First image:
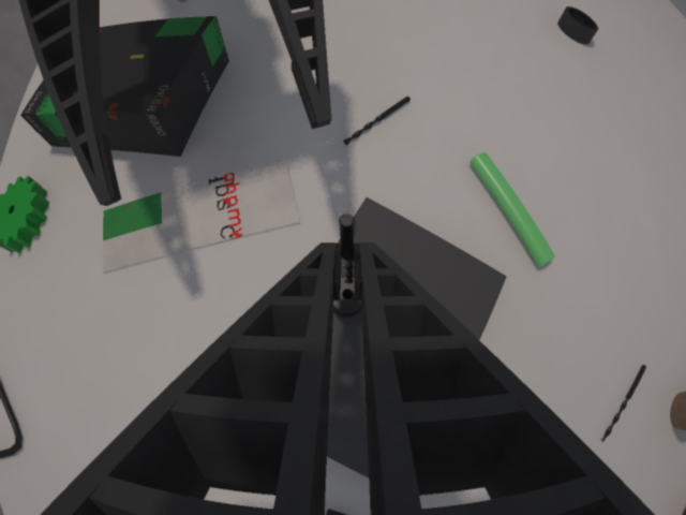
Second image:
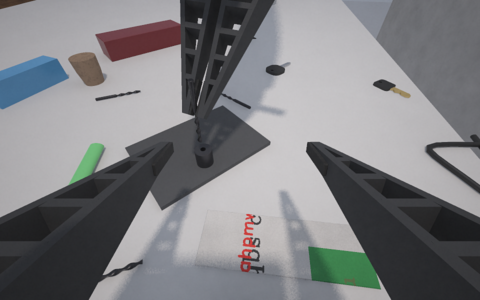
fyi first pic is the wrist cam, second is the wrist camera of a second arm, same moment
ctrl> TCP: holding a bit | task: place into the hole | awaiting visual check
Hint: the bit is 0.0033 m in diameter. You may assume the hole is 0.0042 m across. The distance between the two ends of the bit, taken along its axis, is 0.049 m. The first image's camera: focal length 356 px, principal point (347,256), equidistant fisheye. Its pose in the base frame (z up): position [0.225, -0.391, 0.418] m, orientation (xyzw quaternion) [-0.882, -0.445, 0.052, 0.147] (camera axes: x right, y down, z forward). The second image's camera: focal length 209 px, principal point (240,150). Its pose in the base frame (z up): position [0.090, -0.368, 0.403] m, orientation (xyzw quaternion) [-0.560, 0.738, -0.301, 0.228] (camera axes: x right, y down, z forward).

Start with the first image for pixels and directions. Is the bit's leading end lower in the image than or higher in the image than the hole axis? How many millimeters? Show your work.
Leading end at (348,281), hole at (347,294)
Gap along the axis ≈ 10.2 mm
Pushed straight in, it lands at (347,288)
Its miss has a component of 5.9 px toward the top of the picture
Scale that way ≈ 2.64 px/mm
Offset = 5.9 / 2.64 = 2.2 mm
Answer: Higher, 2.2 mm

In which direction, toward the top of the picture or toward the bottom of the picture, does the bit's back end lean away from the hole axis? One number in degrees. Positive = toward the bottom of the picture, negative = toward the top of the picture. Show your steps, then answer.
Leading end at (348,281)
30 mm back along its center line: (347,251)
If it were straight, that would be at (353,254)
The difference has a component of 3.1 px toward the top of the picture
At about 3.61 px/mm, that's 3.1 / 3.61 = 0.9 mm
Its back end leans asin(0.9 / 30) = 2° that way, so its leading end points toward the bottom of the picture
Answer: -2

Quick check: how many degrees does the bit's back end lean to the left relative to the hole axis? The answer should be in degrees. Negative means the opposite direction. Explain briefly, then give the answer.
Leading end at (348,281)
30 mm back along its center line: (347,251)
If it were straight, that would be at (353,254)
The difference has a component of 5.6 px to the left
At about 3.8 px/mm, that's 5.6 / 3.8 = 1.5 mm
Its back end leans asin(1.5 / 30) = 3° that way, so its leading end points to the right
Answer: 3
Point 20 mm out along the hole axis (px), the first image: (350,281)
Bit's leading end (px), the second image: (200,141)
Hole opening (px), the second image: (203,149)
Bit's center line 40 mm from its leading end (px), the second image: (192,93)
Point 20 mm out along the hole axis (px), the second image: (199,129)
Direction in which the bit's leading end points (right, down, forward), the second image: [-0.04, 0.67, 0.74]
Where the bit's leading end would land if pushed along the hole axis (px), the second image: (201,151)

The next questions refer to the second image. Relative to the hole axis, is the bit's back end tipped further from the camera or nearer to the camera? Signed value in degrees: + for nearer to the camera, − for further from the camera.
3

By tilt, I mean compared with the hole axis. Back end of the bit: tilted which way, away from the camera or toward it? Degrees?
Toward the camera, 3°
